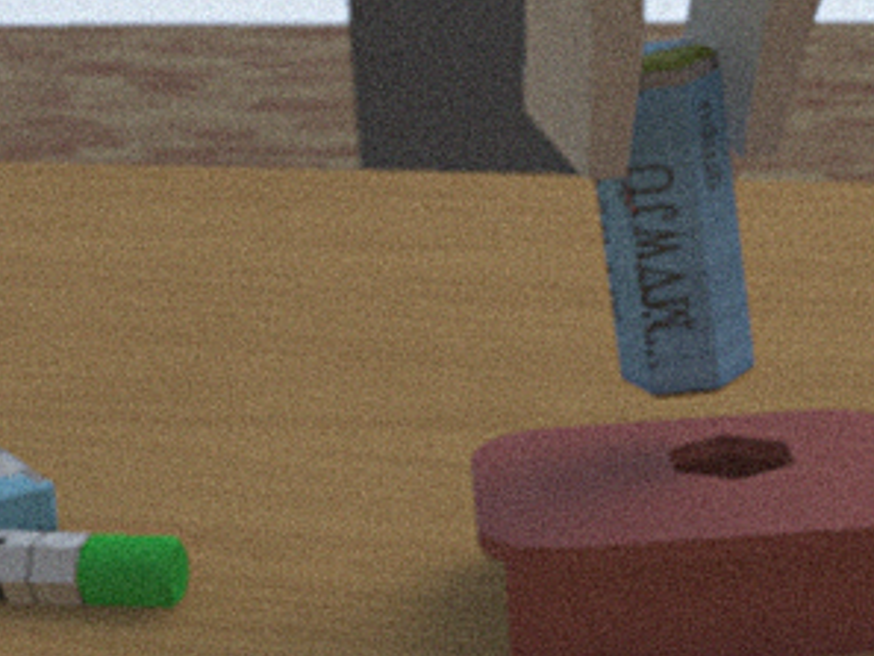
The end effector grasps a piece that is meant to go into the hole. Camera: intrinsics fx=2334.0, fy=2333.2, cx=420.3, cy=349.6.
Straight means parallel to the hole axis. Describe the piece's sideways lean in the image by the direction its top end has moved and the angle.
Left, 4.6°

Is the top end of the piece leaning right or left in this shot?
Left.

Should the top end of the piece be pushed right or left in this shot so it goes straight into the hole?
Right.

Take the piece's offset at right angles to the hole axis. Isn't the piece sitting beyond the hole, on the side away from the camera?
Yes

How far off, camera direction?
3.2 mm too far from the camera.

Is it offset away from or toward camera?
Away

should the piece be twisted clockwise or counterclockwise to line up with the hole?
clockwise

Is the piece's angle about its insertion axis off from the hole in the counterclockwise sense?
Yes.

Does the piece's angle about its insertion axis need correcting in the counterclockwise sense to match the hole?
No.

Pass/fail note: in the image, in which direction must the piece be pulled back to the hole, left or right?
Right
